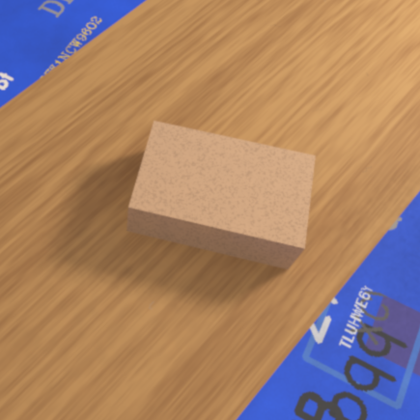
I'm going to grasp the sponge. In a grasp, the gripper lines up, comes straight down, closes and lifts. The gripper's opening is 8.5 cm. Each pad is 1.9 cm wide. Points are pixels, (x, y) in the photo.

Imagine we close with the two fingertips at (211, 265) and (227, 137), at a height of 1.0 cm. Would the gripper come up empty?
No
